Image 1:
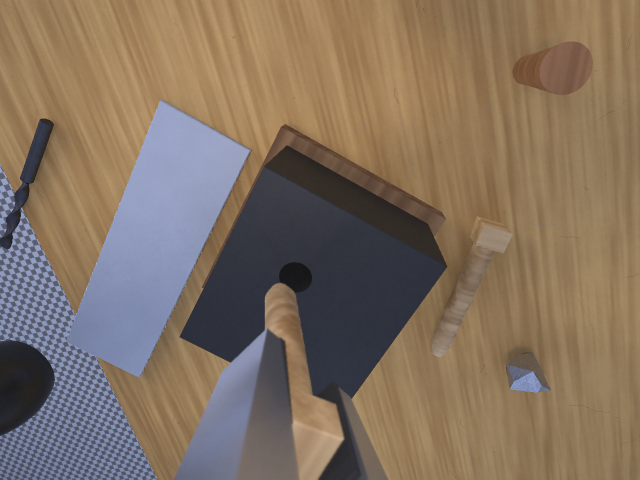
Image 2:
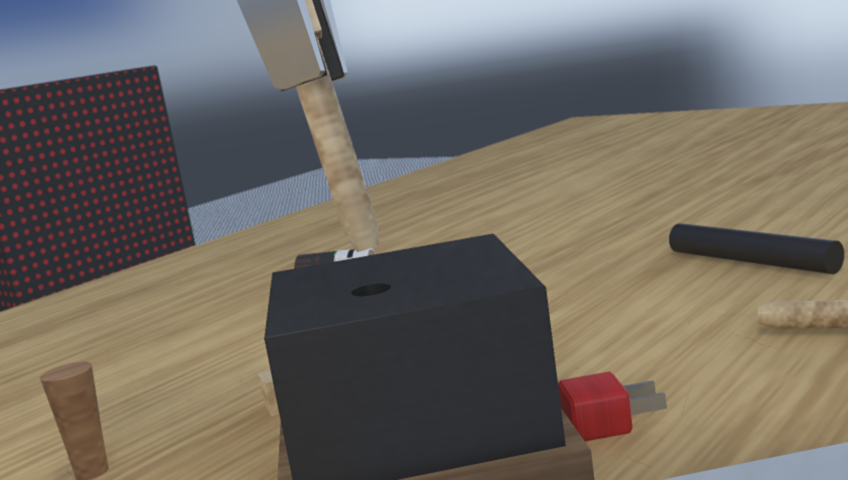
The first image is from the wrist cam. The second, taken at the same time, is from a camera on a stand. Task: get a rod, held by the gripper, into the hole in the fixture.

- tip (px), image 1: (279, 292)
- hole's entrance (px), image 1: (295, 277)
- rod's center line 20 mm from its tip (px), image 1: (281, 314)
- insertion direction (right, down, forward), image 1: [0.09, -0.34, 0.93]
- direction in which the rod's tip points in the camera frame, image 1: [-0.12, -0.29, 0.95]
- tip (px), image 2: (367, 248)
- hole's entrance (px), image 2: (371, 289)
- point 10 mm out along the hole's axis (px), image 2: (366, 263)
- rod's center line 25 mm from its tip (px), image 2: (345, 180)
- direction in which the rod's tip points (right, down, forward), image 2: [0.30, 0.95, 0.09]
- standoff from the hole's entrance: 16.3 mm
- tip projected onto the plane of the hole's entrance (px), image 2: (375, 292)
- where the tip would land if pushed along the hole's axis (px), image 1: (286, 275)
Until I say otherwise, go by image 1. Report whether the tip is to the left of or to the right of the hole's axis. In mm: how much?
4.1 mm left
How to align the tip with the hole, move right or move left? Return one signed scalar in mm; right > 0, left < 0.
4.1
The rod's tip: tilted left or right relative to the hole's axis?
left
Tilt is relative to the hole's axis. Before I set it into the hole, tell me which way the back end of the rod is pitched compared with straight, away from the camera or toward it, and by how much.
Toward the camera by 6.7°
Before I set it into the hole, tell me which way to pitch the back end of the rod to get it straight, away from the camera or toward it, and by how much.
Away from the camera by 6.7°
